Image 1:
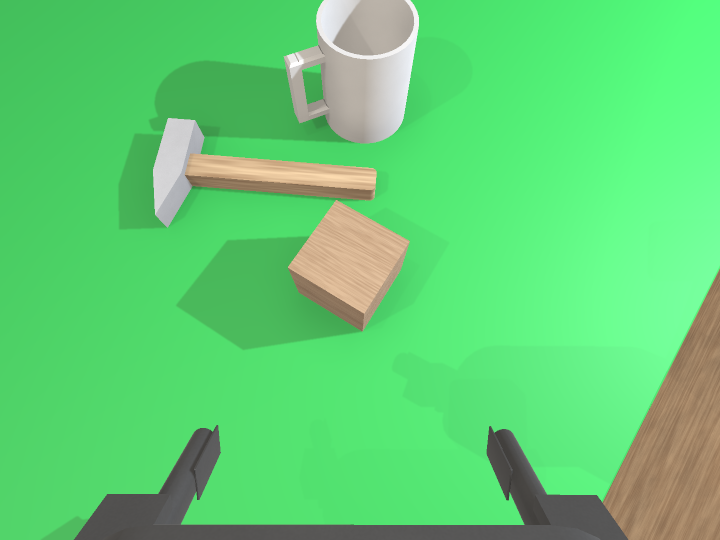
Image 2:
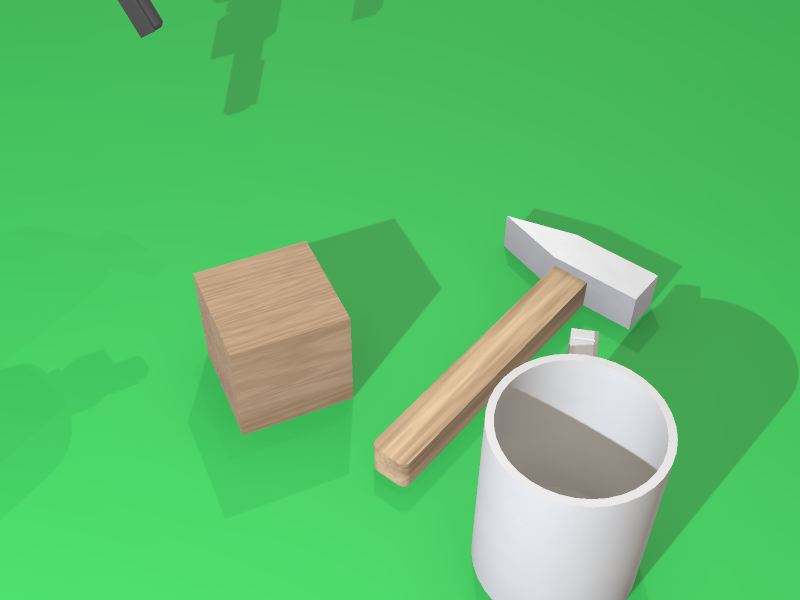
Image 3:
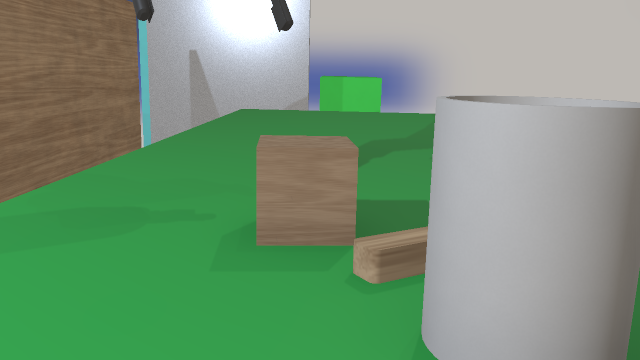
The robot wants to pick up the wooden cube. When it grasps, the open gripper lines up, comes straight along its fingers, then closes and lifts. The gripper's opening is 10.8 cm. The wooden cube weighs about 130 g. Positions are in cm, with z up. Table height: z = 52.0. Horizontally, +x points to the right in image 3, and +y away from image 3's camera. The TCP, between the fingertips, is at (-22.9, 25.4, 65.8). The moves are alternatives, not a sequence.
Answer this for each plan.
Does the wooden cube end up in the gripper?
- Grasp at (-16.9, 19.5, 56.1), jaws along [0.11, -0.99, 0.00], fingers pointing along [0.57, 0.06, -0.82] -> No
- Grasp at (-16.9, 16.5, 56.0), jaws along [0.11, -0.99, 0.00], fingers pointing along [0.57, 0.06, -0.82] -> Yes
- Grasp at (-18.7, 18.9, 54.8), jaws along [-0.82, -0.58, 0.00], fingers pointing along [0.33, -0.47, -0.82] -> No
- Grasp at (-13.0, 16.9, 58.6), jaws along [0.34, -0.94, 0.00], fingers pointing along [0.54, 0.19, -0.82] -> No
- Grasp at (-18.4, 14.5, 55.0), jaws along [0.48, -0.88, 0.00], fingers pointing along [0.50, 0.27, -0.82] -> No
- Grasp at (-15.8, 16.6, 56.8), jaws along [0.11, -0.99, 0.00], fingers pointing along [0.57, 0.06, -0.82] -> Yes
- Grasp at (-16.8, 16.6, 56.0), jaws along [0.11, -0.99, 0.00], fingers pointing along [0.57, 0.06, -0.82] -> Yes
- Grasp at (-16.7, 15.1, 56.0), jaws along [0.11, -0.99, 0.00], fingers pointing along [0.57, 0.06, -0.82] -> Yes
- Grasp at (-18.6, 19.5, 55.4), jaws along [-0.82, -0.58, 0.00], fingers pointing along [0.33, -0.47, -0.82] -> No
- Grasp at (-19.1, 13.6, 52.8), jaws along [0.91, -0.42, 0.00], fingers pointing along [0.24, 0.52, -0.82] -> No
